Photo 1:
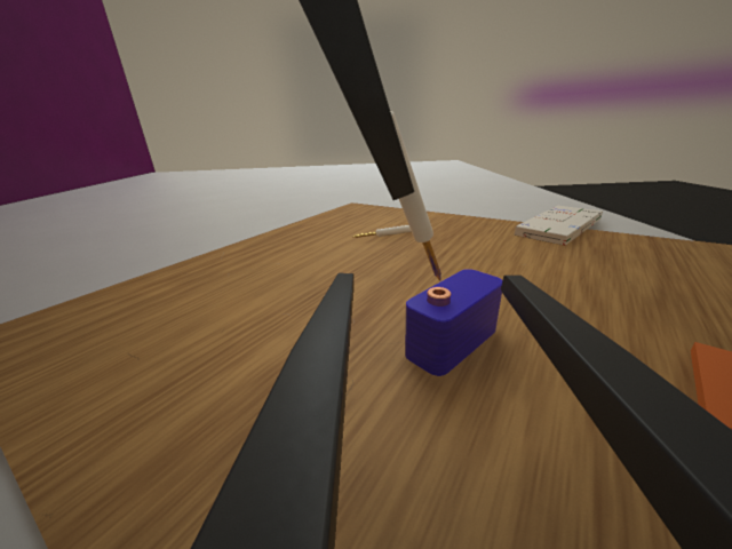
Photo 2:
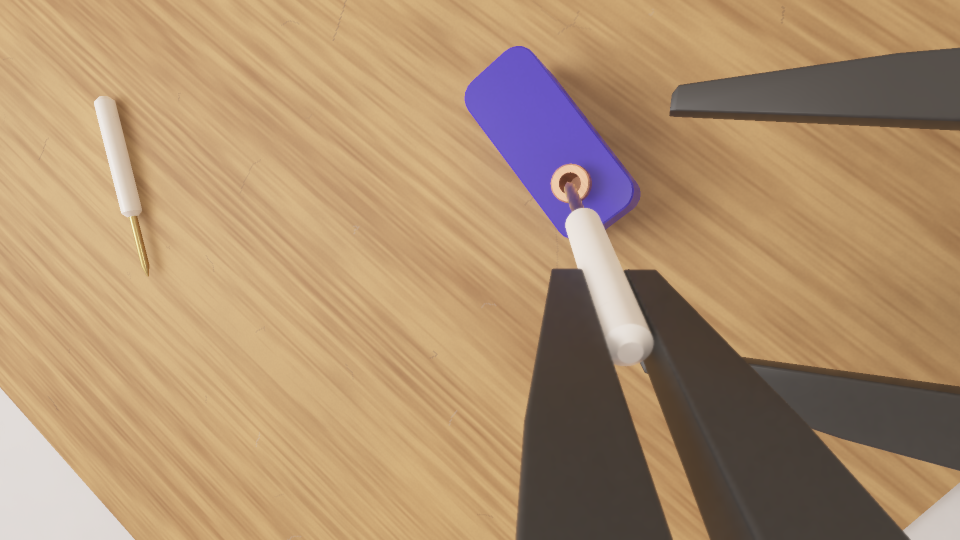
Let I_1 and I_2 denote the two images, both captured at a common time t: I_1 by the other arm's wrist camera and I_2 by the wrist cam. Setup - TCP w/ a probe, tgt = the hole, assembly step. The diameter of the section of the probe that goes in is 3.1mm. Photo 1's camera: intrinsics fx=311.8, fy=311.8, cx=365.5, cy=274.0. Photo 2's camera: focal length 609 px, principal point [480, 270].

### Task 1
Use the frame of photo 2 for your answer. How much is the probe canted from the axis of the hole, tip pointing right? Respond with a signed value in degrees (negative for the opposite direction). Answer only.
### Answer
-16

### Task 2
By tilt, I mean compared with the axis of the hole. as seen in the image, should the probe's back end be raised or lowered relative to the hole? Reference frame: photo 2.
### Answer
it should be raised.

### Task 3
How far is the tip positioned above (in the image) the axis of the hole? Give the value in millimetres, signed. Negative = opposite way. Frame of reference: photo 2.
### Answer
-0.1
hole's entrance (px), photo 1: [439, 292]
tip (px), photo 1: [440, 280]
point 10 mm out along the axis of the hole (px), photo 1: [440, 272]
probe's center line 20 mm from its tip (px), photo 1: [428, 249]
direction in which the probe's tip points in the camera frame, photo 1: [0.39, 0.65, 0.65]
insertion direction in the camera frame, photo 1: [0.04, 0.90, 0.43]
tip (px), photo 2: [567, 182]
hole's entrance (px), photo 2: [569, 183]
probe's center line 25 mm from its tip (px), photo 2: [581, 219]
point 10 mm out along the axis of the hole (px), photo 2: [563, 181]
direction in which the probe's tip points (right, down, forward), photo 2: [0.00, -0.46, 0.89]
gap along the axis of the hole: 6.2 mm
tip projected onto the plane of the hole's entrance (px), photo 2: [571, 183]
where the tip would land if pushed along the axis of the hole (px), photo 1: [439, 292]
